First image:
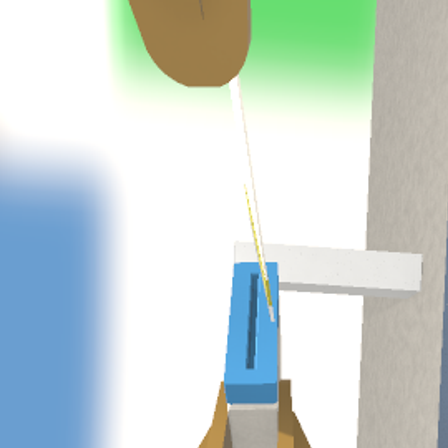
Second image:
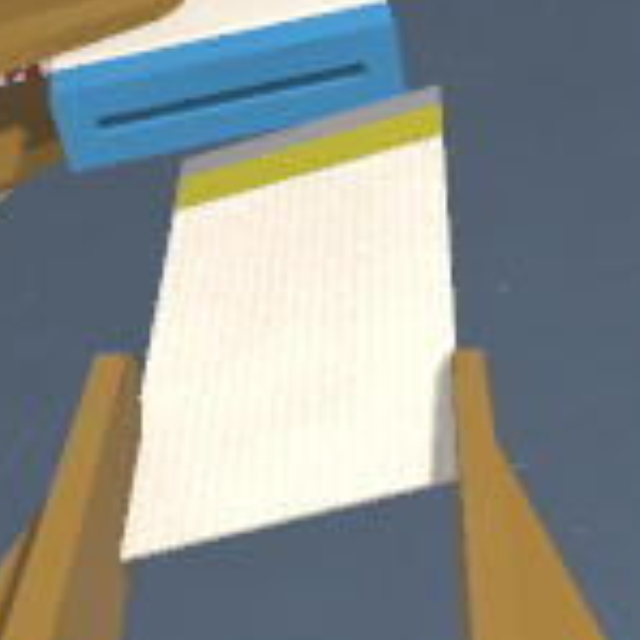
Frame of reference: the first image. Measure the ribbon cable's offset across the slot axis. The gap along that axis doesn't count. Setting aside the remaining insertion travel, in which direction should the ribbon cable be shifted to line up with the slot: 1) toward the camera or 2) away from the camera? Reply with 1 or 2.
1
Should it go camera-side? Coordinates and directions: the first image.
Yes.
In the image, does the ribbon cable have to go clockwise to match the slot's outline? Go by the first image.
Yes.
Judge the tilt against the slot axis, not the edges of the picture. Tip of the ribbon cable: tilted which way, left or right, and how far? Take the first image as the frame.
4° to the right
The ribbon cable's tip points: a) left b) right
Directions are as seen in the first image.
b
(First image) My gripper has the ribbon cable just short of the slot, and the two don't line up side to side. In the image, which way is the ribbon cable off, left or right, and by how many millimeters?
Right, 2.3 mm
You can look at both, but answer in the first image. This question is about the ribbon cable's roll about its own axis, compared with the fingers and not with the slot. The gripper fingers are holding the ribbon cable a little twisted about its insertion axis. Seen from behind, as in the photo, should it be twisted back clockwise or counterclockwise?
Clockwise
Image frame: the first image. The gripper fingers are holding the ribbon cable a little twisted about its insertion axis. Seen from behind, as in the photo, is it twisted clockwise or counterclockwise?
Counterclockwise
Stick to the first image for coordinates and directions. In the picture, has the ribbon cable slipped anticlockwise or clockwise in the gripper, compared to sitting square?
anticlockwise
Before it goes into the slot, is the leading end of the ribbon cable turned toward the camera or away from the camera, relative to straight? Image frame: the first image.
away
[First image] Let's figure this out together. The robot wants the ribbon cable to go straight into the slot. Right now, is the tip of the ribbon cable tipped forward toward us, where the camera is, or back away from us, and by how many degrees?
Back away from us, 7 degrees.
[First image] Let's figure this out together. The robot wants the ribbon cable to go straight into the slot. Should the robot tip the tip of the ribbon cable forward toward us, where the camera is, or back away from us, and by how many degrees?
Forward toward us, 7 degrees.
